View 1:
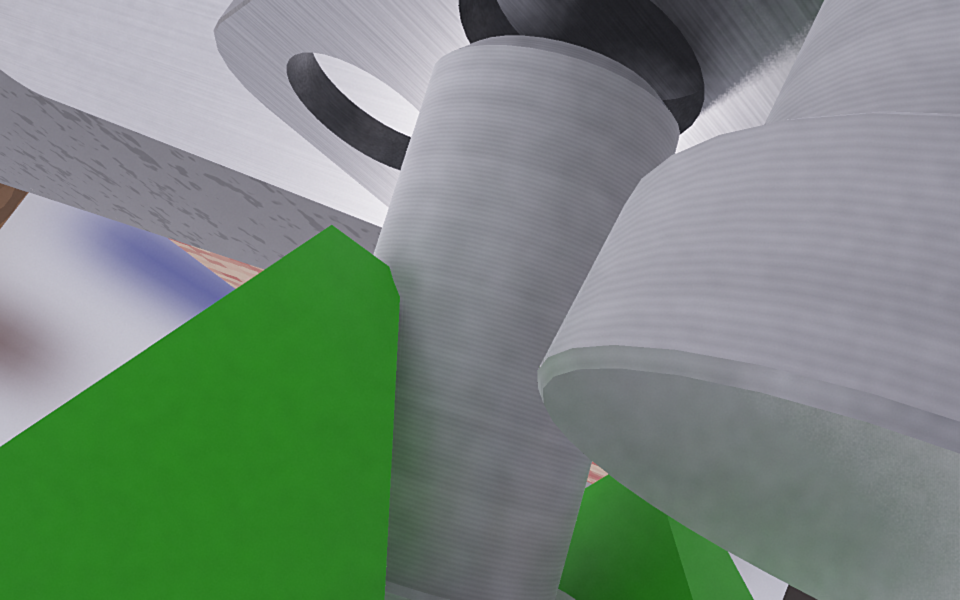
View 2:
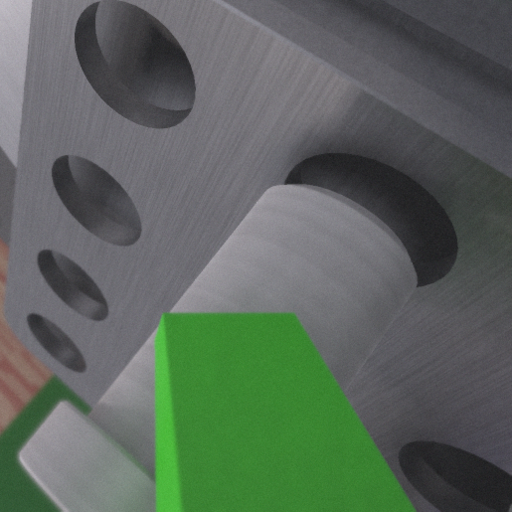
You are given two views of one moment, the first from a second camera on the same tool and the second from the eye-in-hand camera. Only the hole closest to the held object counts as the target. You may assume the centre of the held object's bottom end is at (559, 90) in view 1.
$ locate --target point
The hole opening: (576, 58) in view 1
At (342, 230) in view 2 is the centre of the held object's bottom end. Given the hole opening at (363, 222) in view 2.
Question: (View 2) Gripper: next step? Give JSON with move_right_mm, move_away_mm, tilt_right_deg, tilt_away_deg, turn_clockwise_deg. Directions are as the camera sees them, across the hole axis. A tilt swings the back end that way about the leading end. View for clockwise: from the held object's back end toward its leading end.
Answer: {"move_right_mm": 1.6, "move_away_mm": -0.9, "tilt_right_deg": 1, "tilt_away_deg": -15, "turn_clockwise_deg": 0}
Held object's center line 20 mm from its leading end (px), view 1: (495, 305)
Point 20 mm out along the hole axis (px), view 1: (466, 246)
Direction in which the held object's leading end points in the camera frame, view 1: [0.28, -0.95, 0.15]
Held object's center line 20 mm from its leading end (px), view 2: (258, 343)
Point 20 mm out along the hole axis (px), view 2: (292, 323)
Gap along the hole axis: 2.5 mm
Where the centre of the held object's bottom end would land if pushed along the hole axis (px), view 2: (350, 219)
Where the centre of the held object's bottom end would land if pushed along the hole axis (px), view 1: (571, 69)
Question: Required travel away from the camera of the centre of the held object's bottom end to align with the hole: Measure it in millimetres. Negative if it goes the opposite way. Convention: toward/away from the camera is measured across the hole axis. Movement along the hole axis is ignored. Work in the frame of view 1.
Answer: -1.8
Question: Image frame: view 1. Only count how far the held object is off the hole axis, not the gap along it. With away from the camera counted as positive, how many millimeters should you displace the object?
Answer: -1.8 mm
